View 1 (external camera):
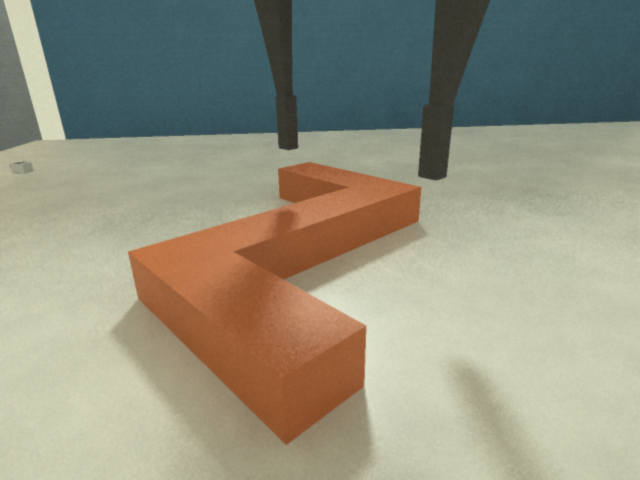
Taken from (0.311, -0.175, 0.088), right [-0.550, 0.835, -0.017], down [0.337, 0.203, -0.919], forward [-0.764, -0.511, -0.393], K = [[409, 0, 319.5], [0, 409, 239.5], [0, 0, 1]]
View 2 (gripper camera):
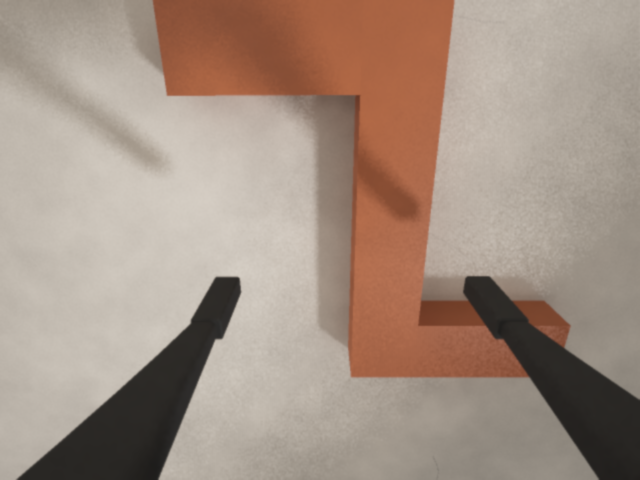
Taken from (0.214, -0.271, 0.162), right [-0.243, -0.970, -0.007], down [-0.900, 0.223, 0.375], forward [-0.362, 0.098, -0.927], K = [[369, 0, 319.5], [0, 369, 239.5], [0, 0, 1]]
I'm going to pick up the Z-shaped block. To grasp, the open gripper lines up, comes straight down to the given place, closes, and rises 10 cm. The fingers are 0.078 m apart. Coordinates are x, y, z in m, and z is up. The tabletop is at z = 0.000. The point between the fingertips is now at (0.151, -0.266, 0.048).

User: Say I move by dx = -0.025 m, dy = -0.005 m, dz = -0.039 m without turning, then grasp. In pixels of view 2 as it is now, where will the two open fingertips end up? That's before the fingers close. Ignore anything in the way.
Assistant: (284, 288) and (450, 288)

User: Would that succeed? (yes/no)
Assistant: yes
